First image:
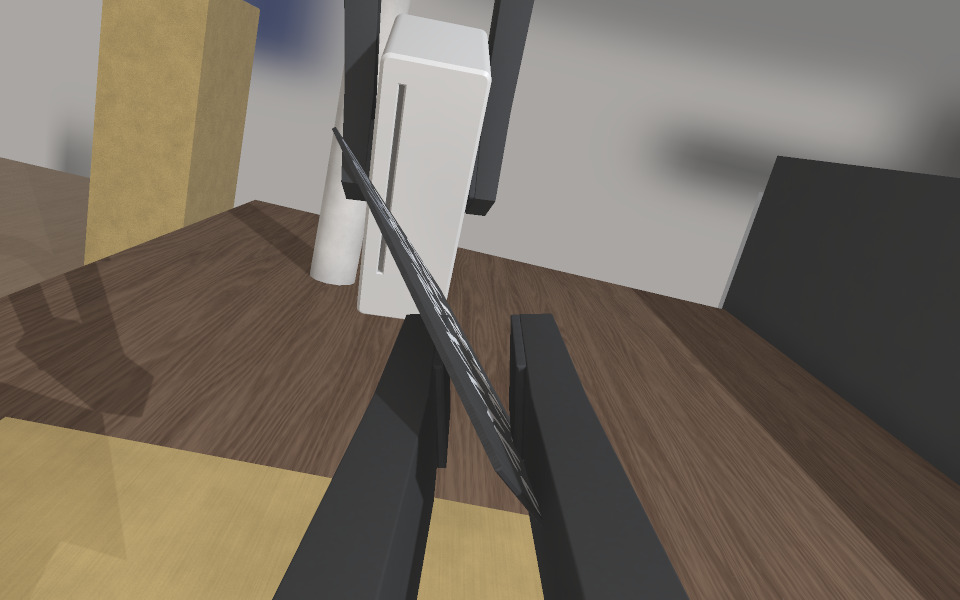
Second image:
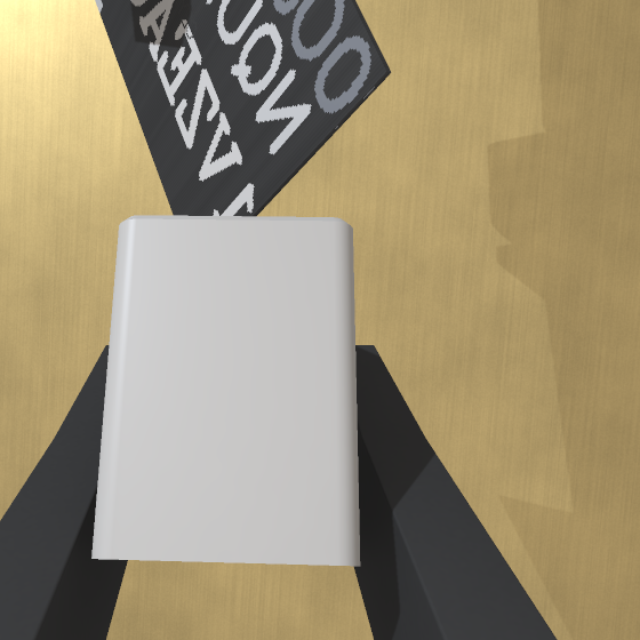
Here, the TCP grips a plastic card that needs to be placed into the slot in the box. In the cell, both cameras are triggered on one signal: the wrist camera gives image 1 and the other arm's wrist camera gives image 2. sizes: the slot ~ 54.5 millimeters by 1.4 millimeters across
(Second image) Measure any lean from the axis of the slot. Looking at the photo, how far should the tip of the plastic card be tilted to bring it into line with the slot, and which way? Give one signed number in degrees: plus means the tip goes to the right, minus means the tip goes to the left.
-21.1°
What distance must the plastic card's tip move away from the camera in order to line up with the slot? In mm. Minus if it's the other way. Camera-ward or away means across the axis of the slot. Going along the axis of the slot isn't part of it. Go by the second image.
2.7
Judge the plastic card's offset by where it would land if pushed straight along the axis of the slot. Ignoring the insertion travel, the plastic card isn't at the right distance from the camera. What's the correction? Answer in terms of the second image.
Move it farther from the camera.
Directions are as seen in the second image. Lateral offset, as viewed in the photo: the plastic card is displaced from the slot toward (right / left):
Left
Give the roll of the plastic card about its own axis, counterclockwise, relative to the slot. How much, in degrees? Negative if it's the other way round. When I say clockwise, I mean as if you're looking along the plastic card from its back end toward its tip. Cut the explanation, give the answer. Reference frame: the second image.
34.0
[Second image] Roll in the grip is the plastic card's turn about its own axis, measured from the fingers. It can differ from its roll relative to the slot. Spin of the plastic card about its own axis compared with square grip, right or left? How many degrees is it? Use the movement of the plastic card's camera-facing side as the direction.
right, 22.0°
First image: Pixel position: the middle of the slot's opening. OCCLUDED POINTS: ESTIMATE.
[389, 188]
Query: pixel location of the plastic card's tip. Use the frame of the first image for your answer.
[393, 219]
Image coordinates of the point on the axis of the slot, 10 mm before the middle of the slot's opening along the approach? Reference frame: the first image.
[385, 207]
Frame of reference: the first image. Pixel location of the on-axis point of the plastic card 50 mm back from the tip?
[469, 368]
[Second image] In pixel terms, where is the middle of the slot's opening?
[291, 315]
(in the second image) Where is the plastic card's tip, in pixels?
[276, 193]
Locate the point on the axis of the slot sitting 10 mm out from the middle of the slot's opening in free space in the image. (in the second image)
[291, 255]
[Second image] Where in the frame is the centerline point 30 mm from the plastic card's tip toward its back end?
[214, 44]
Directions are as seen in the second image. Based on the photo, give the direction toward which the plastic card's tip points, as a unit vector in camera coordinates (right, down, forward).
[0.34, 0.90, -0.28]
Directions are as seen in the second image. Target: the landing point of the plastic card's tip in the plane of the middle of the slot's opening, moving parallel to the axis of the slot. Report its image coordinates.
[275, 309]
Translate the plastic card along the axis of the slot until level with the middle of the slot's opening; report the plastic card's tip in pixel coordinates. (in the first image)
[400, 181]
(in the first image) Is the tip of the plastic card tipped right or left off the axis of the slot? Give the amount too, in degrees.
left, 21.0°
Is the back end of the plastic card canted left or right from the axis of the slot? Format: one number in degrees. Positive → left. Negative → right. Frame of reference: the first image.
-21.0
